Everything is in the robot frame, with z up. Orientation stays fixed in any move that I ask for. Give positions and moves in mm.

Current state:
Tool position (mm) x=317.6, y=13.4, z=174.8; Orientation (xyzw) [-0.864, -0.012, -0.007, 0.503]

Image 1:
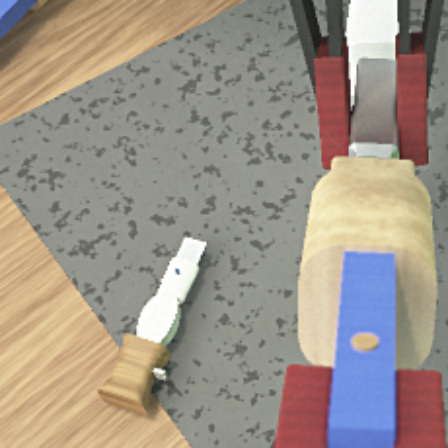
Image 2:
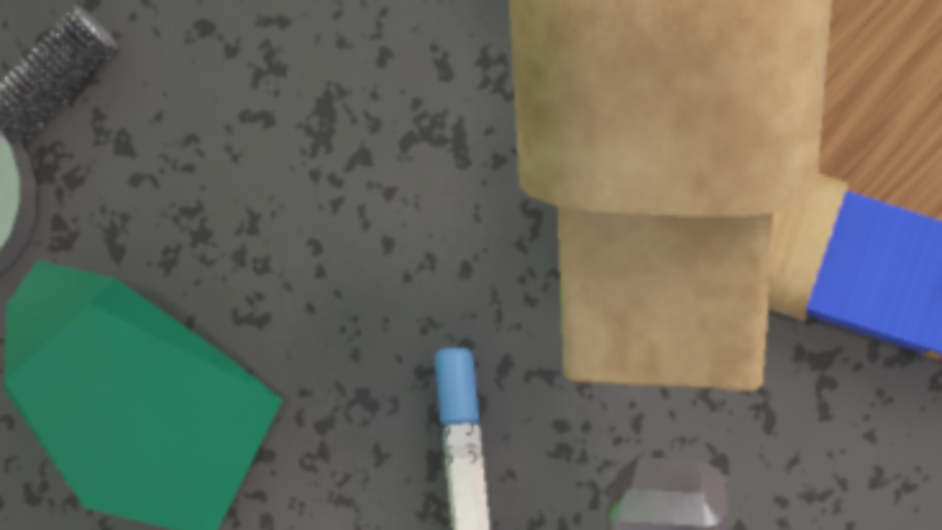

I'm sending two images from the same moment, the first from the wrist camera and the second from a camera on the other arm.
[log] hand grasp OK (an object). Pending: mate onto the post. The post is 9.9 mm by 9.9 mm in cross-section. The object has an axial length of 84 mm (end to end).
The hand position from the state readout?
x=317.6, y=13.4, z=174.8

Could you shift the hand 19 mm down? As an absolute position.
x=317.6, y=13.4, z=155.8
